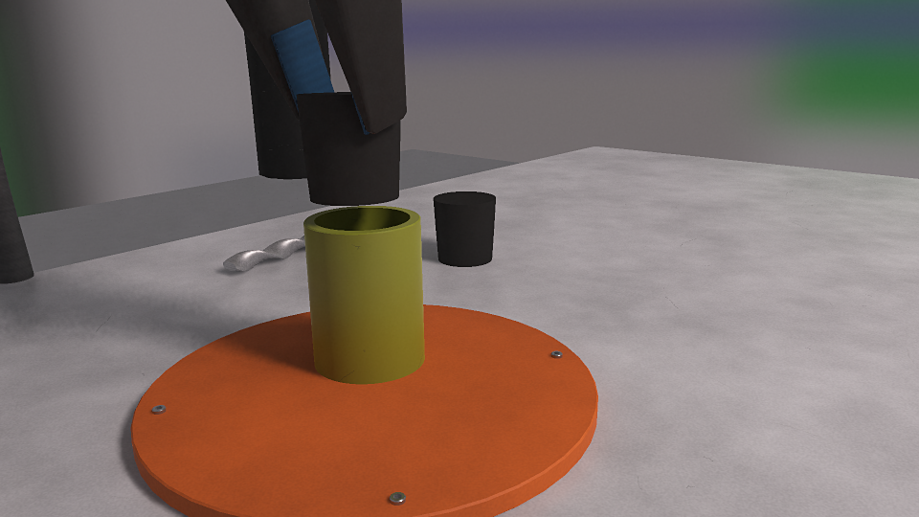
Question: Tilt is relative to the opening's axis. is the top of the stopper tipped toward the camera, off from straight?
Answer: no
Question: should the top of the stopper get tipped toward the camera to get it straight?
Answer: yes
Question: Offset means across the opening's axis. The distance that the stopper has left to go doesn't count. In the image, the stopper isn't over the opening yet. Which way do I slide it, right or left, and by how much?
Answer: Right, 2 mm
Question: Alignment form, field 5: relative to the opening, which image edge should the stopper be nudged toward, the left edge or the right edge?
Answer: Right edge
